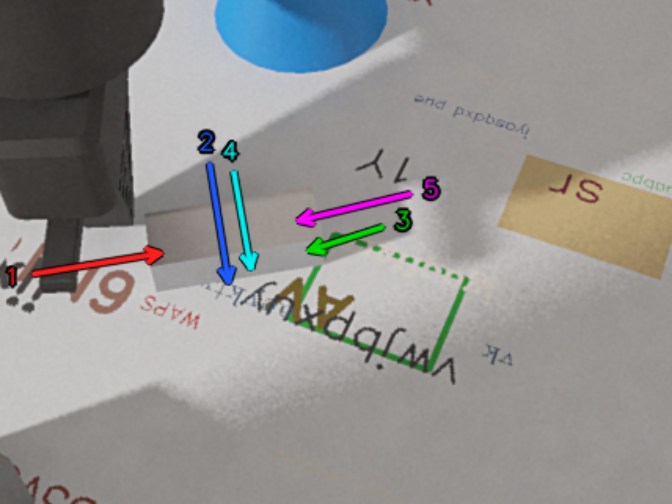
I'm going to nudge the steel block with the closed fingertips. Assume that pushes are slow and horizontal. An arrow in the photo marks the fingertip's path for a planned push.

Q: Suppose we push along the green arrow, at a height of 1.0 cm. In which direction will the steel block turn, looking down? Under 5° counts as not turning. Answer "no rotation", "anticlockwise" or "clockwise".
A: clockwise
